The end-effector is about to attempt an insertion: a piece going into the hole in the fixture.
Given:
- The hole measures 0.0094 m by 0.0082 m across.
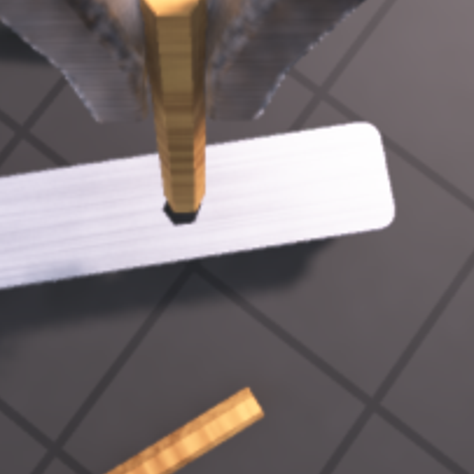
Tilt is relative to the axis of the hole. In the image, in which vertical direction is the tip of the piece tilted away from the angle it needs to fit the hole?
Down
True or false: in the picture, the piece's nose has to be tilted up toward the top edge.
True
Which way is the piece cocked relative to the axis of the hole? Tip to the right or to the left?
right
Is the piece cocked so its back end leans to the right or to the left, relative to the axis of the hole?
left
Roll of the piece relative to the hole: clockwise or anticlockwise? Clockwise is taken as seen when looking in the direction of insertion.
clockwise
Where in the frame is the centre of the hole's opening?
(182, 207)
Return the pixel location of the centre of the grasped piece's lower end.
(184, 195)
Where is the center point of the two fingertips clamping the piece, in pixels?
(176, 87)
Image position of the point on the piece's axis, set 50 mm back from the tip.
(178, 83)
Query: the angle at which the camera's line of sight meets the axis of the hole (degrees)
3.8°
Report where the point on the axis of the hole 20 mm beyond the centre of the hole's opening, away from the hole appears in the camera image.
(183, 200)
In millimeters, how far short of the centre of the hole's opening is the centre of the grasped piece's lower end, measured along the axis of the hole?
Unclear from nearly end-on: roughly 29 to 51 mm. A look from the side would help.
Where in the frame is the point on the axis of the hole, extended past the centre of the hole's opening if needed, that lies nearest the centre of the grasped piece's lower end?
(185, 194)
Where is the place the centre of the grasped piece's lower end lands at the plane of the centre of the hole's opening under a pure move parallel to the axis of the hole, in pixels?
(181, 207)
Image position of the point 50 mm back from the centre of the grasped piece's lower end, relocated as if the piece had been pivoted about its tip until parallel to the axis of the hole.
(191, 167)
